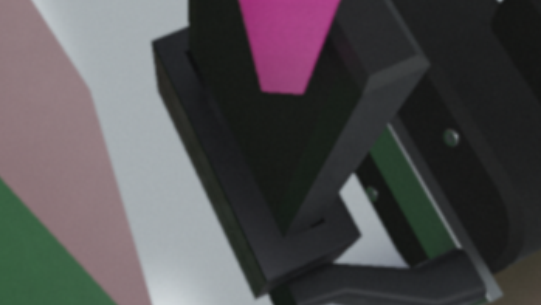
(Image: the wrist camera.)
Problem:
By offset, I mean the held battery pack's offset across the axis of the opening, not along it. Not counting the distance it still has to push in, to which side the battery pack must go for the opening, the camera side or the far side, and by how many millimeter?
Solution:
To the far side, 2.9 mm.
